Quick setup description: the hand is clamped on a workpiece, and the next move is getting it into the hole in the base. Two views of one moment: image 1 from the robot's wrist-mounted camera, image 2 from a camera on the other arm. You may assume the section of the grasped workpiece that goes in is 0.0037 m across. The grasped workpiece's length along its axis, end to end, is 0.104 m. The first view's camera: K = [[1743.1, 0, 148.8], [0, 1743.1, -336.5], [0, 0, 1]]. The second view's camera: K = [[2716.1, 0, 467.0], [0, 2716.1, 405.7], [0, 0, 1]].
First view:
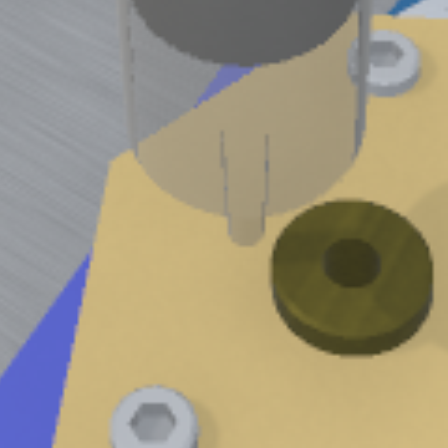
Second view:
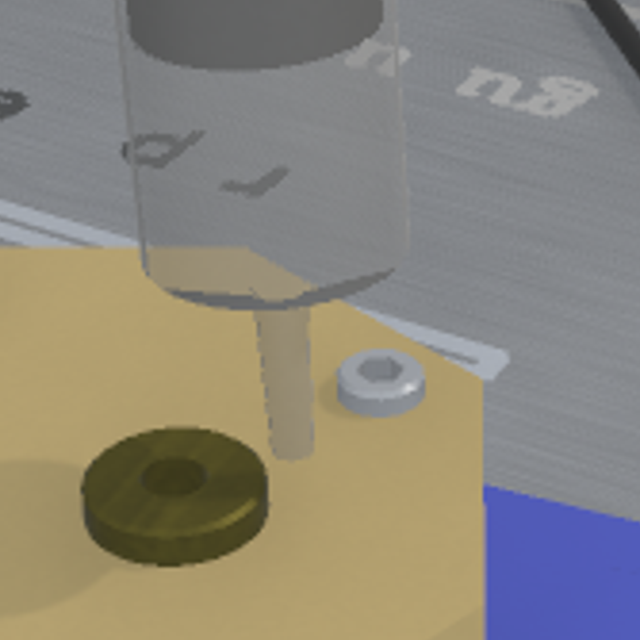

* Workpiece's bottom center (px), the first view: (246, 230)
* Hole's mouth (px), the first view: (351, 262)
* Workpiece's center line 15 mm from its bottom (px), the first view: (245, 117)
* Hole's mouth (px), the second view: (174, 477)
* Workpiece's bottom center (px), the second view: (293, 450)
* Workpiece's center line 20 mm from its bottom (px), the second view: (270, 189)
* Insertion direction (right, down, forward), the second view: [0.00, 0.83, 0.57]
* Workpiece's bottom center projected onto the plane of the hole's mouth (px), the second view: (294, 480)
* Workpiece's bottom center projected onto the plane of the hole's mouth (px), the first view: (247, 250)

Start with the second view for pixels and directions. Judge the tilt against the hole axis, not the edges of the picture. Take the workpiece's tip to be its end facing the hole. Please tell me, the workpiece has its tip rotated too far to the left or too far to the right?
Too far to the right.

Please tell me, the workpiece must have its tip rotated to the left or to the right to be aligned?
To the left.

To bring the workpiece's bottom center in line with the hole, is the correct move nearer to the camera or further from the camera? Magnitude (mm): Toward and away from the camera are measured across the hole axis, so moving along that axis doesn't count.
1 mm further

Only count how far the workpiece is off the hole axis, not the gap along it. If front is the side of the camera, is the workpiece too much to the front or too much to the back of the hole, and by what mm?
Too much to the front, 1 mm.

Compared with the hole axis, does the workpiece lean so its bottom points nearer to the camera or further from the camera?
Nearer

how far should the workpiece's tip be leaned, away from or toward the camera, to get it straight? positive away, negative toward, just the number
+5°
